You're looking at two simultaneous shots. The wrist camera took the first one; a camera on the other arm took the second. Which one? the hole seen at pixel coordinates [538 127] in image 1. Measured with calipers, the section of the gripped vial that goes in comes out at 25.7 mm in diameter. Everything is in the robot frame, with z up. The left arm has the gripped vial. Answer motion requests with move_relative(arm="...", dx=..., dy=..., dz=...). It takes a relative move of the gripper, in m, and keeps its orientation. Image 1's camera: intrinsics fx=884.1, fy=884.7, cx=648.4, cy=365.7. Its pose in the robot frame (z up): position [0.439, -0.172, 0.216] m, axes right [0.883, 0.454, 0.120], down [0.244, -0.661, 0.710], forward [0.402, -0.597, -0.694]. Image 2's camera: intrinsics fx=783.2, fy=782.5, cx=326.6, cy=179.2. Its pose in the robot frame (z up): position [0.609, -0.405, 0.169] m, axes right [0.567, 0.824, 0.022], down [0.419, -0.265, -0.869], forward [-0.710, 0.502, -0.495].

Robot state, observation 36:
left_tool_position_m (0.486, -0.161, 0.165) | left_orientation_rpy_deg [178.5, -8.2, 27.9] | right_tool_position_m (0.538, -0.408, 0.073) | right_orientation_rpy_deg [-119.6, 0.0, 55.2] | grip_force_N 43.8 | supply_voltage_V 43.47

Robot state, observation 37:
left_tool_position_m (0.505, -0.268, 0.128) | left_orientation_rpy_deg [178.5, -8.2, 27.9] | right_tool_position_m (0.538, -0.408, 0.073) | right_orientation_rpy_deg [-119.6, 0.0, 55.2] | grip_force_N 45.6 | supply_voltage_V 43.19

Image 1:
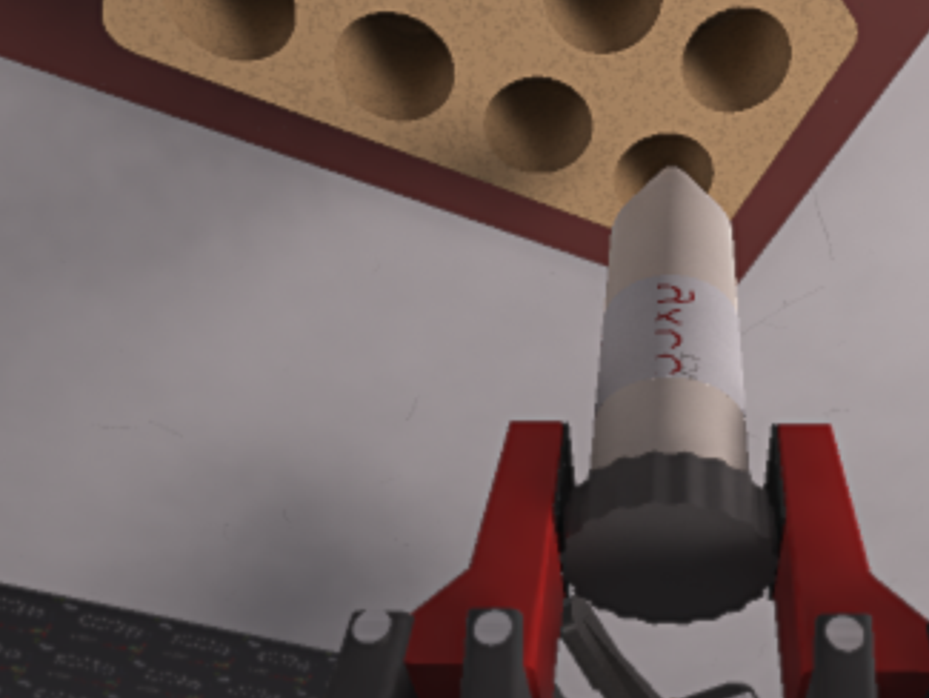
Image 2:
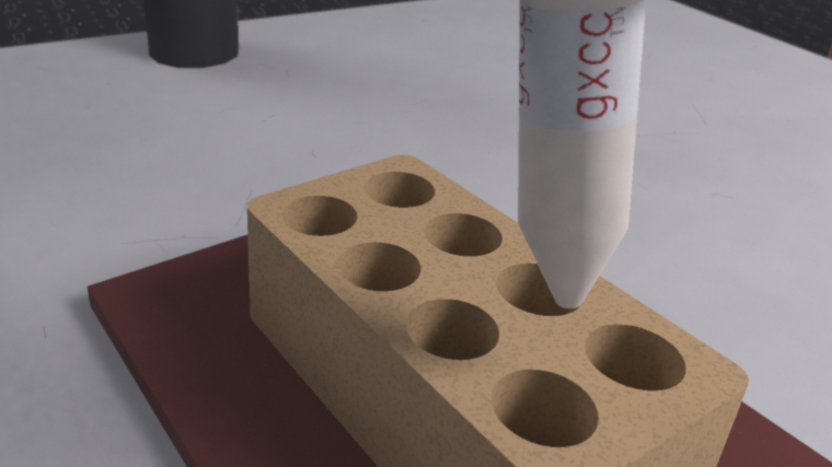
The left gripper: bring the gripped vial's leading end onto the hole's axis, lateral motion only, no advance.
move_relative(arm="left", dx=-0.027, dy=-0.012, dz=0.000)
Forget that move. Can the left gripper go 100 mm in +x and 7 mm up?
move_relative(arm="left", dx=0.100, dy=0.000, dz=0.007)
